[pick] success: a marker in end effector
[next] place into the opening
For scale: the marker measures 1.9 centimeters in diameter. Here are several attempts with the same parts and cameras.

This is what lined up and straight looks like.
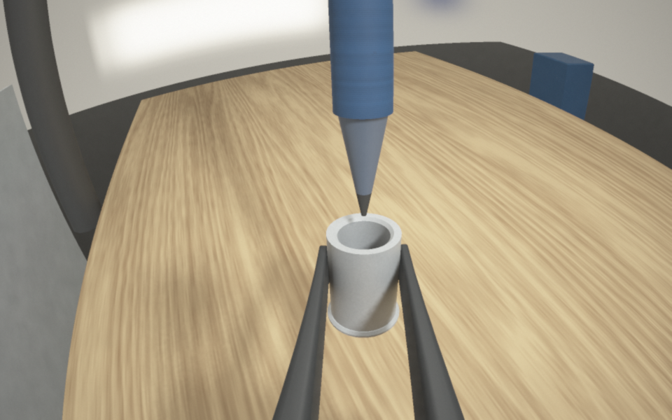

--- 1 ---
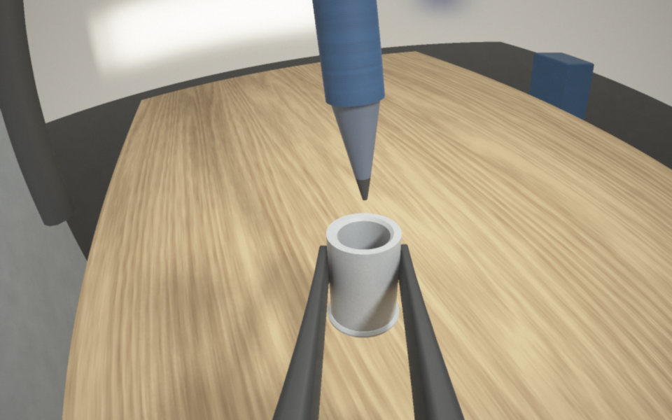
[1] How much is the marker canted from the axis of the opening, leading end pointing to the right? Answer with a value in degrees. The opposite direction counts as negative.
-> 4
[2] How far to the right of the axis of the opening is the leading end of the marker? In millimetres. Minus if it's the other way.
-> 0
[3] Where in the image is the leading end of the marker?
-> (364, 199)

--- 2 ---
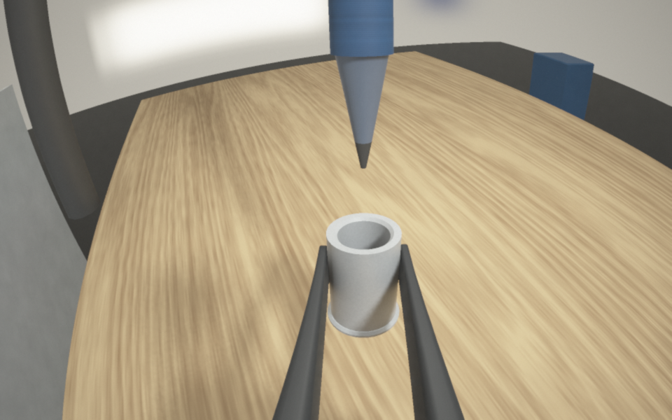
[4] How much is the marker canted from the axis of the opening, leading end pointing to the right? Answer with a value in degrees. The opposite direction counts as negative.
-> 0
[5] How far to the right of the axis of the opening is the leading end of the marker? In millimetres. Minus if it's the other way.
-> 0
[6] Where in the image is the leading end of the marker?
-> (363, 167)

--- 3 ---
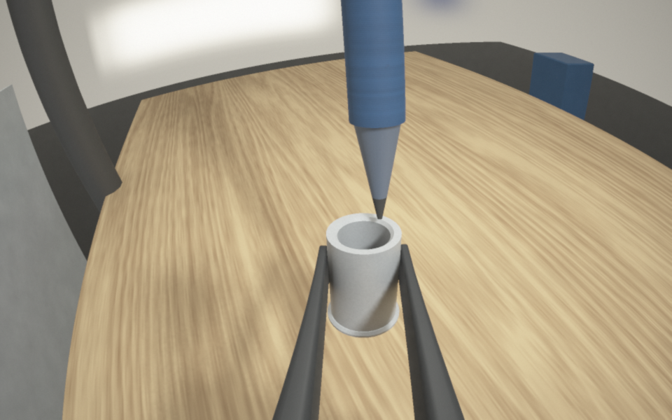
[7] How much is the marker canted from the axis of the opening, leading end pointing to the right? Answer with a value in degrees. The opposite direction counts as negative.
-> 2
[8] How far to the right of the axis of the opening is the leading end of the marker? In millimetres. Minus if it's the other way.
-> 6
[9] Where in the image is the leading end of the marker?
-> (379, 218)

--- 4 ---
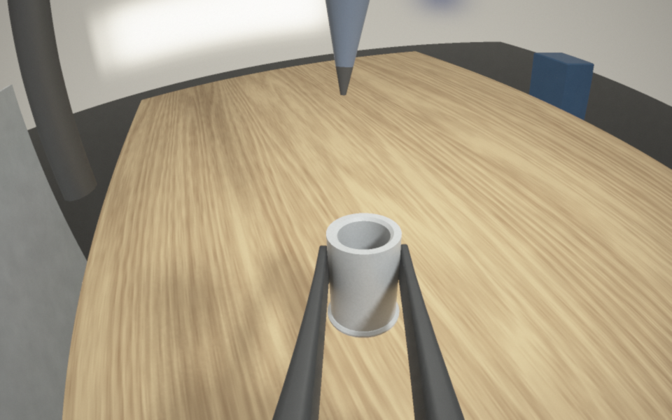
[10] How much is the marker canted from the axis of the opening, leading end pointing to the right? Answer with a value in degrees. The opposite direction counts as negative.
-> -4
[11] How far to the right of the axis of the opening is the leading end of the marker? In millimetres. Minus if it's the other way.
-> -6
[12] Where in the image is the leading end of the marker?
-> (343, 94)

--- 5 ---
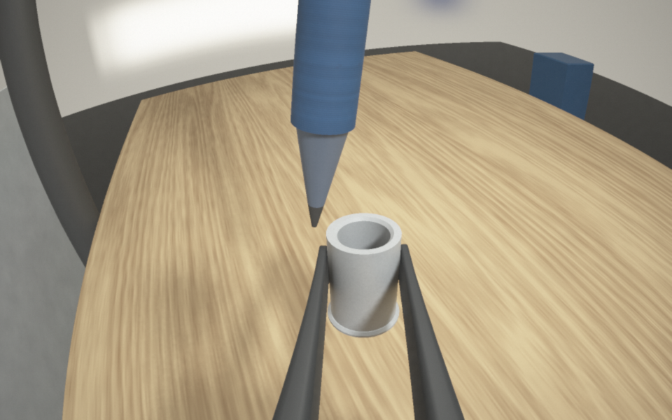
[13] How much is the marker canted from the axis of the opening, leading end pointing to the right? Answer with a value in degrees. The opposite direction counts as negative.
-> -8
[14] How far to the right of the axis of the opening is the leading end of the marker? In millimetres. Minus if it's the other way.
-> -17
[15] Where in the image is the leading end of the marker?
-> (314, 225)

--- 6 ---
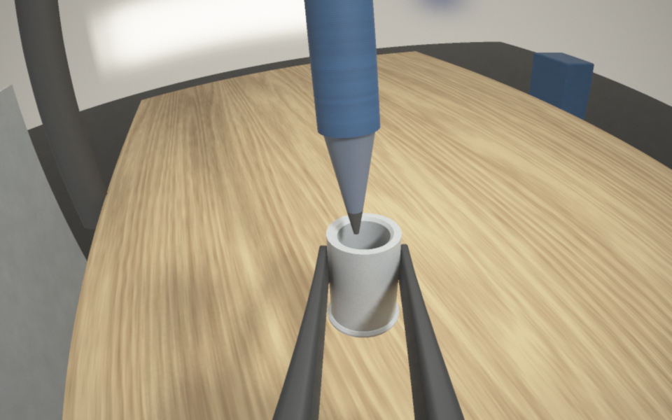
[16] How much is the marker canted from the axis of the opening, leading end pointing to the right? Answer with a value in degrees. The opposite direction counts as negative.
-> 3
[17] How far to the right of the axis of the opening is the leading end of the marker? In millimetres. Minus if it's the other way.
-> -3
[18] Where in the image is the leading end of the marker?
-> (356, 233)

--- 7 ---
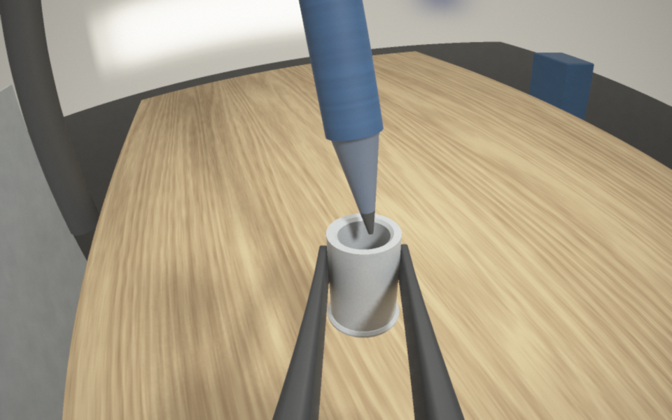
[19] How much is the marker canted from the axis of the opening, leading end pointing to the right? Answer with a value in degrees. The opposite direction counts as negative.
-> 8
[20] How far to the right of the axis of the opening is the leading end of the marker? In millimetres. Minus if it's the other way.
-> 3
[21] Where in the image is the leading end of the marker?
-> (370, 233)
